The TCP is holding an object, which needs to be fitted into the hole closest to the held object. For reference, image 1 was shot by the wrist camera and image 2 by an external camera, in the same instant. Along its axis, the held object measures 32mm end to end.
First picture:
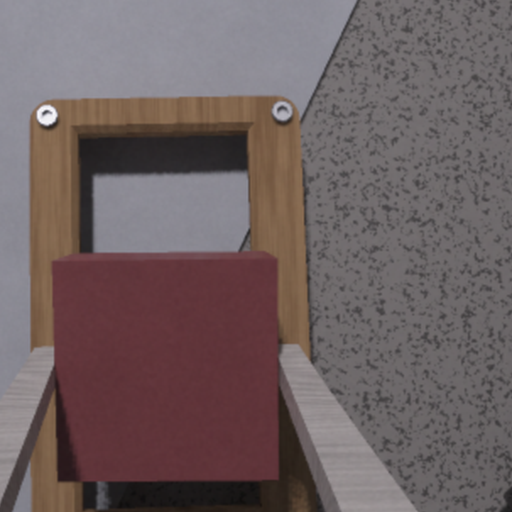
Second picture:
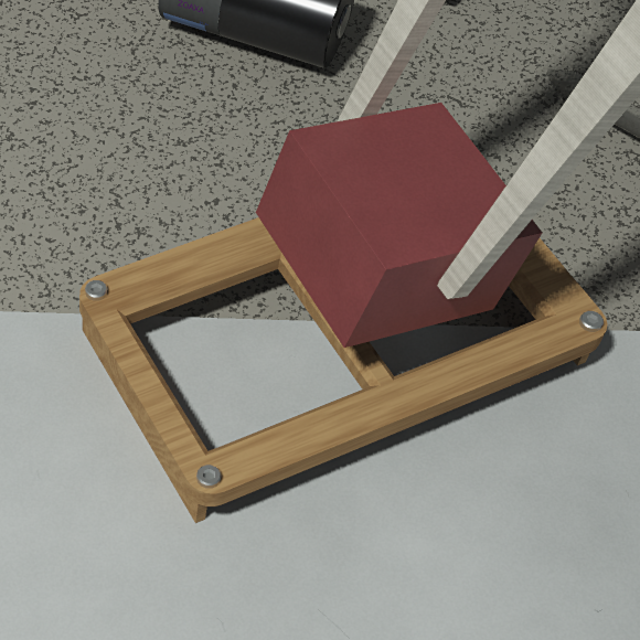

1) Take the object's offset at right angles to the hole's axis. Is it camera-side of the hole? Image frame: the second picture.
Yes.

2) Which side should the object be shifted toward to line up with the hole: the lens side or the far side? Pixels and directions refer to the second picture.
the far side

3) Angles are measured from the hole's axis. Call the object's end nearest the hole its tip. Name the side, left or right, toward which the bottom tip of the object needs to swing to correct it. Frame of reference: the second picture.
right

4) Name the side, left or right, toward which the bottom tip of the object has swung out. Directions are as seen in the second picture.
left

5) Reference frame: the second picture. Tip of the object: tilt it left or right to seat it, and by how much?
Right by 9°

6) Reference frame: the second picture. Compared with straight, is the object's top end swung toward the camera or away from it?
The top end is swung away from the camera.

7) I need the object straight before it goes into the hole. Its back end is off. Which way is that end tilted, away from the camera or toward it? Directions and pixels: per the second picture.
Away from the camera.

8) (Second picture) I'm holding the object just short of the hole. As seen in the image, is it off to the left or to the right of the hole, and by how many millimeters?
To the left, 15.0 mm
